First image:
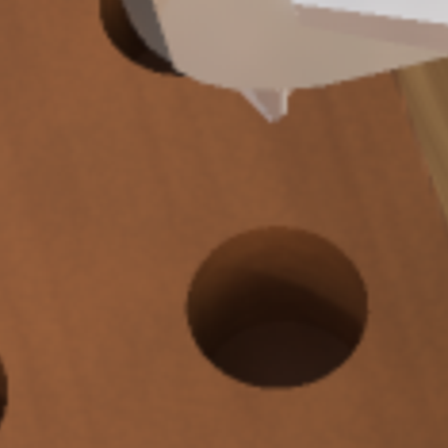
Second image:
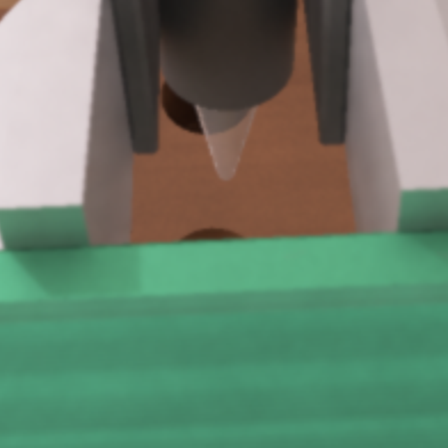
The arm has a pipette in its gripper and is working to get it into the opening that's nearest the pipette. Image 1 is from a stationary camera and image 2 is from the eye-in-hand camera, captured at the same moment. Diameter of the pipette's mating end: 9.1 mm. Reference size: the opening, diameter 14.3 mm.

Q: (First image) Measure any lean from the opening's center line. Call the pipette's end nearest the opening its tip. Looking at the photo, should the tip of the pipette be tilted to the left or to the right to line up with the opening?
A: To the left.
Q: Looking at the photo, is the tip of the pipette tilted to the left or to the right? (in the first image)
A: To the right.
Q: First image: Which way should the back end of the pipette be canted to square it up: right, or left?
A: It should be canted right.
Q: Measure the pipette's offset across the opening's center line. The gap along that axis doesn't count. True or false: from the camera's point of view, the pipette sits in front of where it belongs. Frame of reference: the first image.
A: False
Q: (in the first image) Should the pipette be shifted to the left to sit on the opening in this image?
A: Yes
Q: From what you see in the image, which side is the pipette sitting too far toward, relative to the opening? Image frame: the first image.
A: The right
